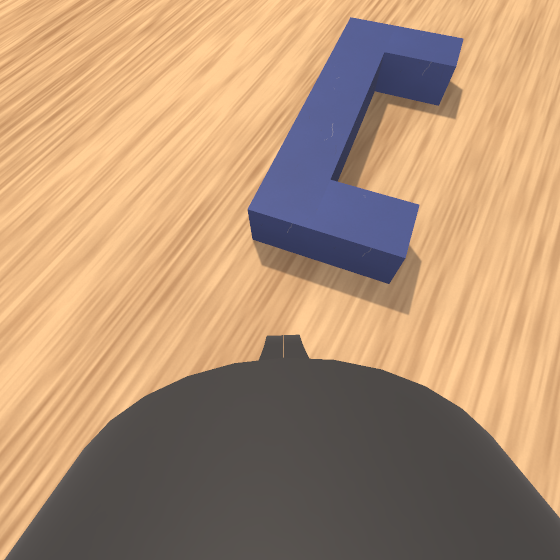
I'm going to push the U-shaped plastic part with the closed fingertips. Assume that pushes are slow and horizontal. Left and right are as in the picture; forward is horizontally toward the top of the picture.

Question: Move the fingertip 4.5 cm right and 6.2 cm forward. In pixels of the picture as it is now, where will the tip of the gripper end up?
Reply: (376, 214)

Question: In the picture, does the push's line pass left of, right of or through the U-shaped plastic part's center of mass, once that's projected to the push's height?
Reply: Right of it

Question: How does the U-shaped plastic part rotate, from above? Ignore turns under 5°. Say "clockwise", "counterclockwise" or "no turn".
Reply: counterclockwise

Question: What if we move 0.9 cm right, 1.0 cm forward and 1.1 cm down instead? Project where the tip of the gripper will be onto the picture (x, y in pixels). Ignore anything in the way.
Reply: (304, 325)

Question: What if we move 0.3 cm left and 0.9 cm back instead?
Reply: (275, 360)
